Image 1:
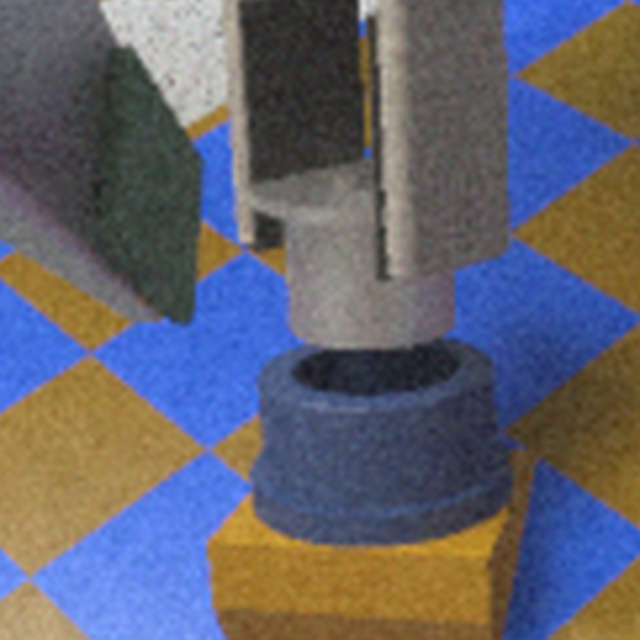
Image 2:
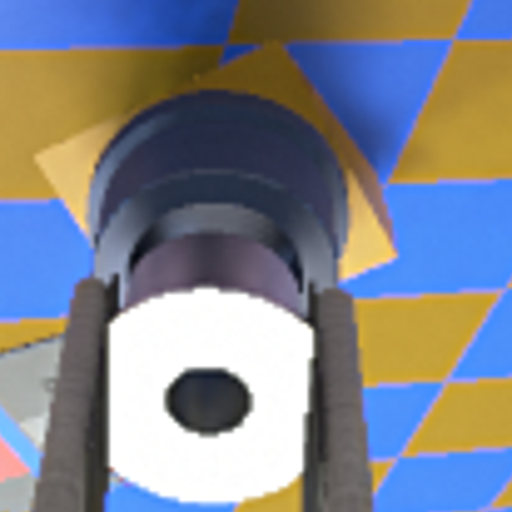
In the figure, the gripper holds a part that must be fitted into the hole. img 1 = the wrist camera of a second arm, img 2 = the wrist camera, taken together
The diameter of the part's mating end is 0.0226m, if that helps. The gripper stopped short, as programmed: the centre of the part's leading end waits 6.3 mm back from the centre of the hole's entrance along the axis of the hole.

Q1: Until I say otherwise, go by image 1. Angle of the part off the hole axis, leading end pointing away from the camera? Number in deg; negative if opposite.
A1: 0
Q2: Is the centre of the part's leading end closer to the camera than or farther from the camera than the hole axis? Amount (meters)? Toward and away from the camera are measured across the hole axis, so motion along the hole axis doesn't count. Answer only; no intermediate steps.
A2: 0.0000 m
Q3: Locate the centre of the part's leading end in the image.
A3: (373, 324)
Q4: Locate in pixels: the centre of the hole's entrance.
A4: (376, 367)
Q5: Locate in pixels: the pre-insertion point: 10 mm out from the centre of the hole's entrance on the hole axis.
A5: (373, 298)
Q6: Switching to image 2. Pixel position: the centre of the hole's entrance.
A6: (214, 280)
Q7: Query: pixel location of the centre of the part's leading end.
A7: (212, 307)
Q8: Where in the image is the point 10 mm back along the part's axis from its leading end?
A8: (210, 353)
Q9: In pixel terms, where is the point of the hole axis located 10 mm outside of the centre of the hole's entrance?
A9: (212, 323)
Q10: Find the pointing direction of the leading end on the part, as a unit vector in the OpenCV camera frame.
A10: [0.06, -0.55, 0.83]
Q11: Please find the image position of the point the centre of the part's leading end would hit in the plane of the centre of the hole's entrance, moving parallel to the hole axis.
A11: (213, 280)
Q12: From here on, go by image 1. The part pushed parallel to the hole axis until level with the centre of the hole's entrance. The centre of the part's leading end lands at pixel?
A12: (375, 367)
